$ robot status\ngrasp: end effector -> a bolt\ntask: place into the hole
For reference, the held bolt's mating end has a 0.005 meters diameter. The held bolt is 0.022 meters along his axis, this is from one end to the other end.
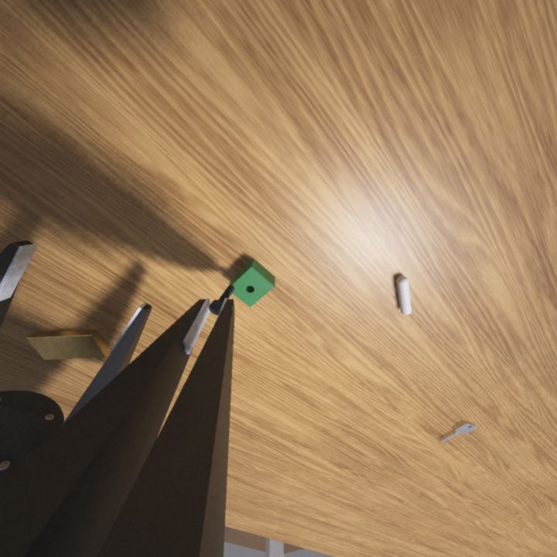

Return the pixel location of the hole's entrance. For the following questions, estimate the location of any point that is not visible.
[250, 289]
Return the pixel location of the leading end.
[231, 287]
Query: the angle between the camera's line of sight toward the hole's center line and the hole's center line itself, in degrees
33 degrees
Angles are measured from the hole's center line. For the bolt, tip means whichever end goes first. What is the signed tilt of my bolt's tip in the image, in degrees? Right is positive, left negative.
12°
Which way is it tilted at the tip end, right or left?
right
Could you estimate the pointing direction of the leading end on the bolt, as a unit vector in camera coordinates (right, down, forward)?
[0.26, -0.59, 0.76]
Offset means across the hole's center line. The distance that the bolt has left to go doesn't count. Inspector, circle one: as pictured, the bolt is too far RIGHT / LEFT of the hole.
Left
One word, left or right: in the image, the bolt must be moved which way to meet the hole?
right
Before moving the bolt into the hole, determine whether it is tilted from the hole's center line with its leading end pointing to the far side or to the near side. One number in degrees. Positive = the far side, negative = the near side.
-14
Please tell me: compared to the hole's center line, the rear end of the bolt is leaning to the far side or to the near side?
Far side
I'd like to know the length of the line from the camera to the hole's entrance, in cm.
15.3 cm
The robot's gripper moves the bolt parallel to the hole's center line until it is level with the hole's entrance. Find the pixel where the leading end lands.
[232, 285]
